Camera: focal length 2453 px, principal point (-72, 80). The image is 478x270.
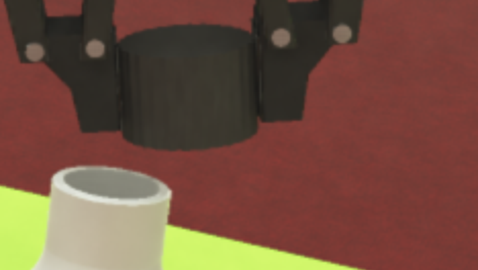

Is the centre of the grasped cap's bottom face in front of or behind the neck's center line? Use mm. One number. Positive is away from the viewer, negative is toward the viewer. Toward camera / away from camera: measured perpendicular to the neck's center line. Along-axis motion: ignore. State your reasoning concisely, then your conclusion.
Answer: Lower end at (190, 131), neck at (111, 183)
Gap along the axis ≈ 13.3 mm
Pushed straight on, it lands at (183, 181)
Its miss has a component of 11.9 px away from the viewer
Scale that way ≈ 1.12 px/mm
Offset = 11.9 / 1.12 = 10.6 mm
Answer: +10.6
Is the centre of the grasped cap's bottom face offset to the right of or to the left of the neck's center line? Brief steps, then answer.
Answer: Lower end at (190, 131), neck at (111, 183)
Gap along the axis ≈ 13.3 mm
Pushed straight on, it lands at (183, 181)
Its miss has a component of 71.3 px to the right
Scale that way ≈ 3.93 px/mm
Offset = 71.3 / 3.93 = 18.1 mm
Answer: right
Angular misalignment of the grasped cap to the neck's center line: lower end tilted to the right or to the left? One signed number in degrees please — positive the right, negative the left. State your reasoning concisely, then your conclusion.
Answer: Lower end at (190, 131)
20 mm back along its center line: (186, 55)
If it were straight, that would be at (199, 56)
The difference has a component of 13.4 px to the left
At about 3.96 px/mm, that's 13.4 / 3.96 = 3.4 mm
Its upper end leans asin(3.4 / 20) = 10° that way, so its lower end points to the right
Answer: +10
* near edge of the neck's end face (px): (108, 200)
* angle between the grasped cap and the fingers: 0°
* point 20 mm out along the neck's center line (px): (120, 108)
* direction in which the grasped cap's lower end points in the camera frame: [0.08, 0.96, 0.25]
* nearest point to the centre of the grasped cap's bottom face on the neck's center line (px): (117, 133)
